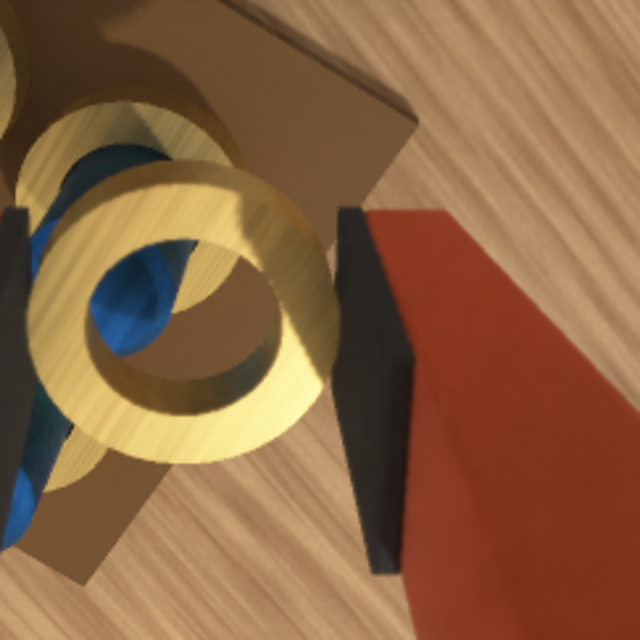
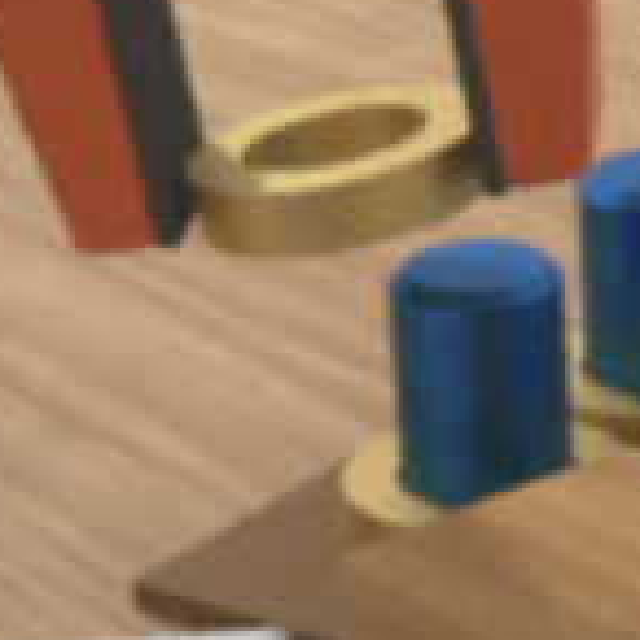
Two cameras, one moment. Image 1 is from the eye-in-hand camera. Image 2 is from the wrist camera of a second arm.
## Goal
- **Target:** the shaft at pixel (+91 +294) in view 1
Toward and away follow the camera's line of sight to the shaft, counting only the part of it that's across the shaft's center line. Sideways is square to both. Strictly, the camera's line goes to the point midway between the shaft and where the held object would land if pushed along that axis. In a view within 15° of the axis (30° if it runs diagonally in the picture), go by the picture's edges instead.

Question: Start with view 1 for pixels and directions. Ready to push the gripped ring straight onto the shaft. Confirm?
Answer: Not yet. Swing the gripped ring's tail end 8° left and 3° farther from the camera, pivoting on its leading end. Move the gripped ring 7.8 mm left and 7.3 mm farther from the camera. Then guide it straight on.
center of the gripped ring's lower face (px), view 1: (183, 297)
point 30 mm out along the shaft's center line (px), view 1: (0, 487)
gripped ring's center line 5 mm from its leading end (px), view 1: (183, 324)
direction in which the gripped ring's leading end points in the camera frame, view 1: [0.00, -0.33, 0.94]
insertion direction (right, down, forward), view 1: [0.14, -0.34, 0.93]
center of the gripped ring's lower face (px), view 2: (349, 202)
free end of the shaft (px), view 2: (474, 263)
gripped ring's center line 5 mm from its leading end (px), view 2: (336, 147)
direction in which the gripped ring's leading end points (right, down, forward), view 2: [0.22, 0.93, 0.30]
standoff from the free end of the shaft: 7.2 mm
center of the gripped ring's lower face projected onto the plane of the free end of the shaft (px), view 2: (354, 282)
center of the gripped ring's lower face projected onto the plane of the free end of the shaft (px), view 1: (195, 261)

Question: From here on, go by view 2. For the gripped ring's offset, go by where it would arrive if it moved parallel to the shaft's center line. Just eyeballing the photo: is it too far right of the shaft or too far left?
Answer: It's too far left.

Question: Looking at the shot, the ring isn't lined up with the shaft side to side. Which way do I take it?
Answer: Right
